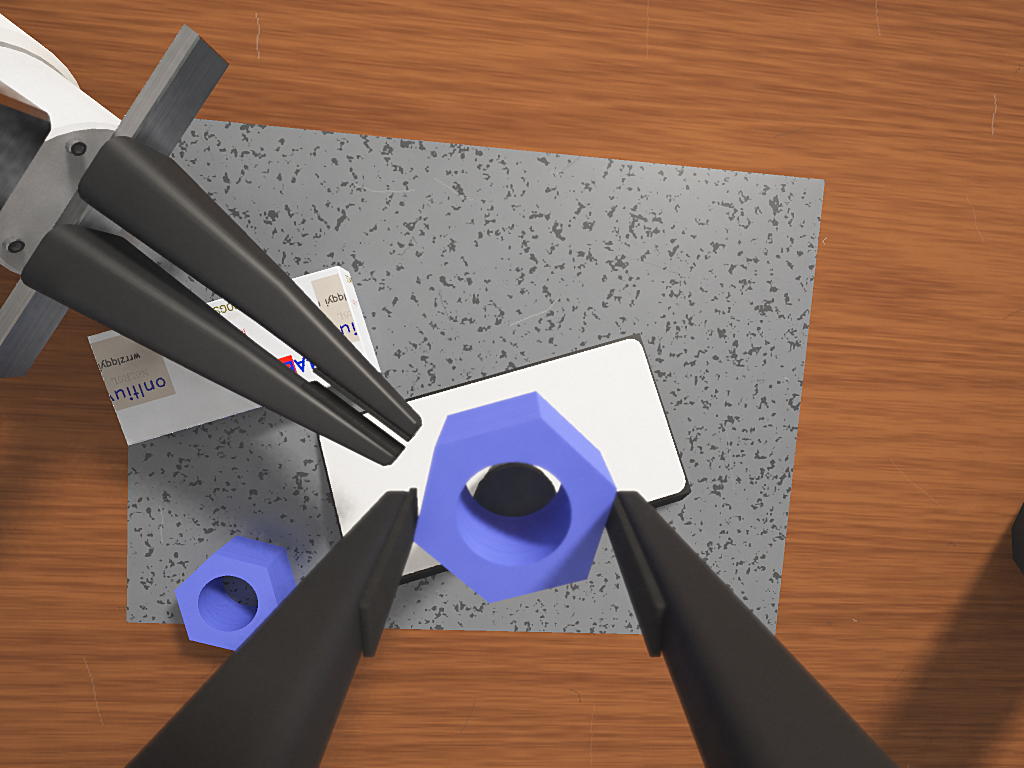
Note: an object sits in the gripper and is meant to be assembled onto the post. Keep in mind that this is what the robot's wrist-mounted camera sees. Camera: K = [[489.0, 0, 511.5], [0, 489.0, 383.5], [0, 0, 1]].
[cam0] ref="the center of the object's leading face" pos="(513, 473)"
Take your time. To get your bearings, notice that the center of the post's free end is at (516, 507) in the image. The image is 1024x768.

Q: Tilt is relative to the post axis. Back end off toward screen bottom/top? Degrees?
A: Toward screen bottom, 22.0°
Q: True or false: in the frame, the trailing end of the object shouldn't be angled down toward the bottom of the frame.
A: True
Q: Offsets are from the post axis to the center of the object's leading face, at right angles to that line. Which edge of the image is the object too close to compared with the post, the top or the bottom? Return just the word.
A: top
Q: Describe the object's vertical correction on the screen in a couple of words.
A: Move it down
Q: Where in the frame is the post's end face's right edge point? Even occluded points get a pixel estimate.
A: (557, 507)
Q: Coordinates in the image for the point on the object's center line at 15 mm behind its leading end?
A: (513, 502)
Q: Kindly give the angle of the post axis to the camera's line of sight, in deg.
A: 7.0
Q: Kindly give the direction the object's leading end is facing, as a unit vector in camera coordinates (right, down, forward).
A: [0.00, -0.25, 0.97]
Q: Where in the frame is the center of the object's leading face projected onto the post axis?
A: (516, 512)
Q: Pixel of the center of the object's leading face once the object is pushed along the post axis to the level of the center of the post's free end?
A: (512, 471)
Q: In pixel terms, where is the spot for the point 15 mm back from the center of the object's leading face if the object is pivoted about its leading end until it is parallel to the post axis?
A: (514, 477)
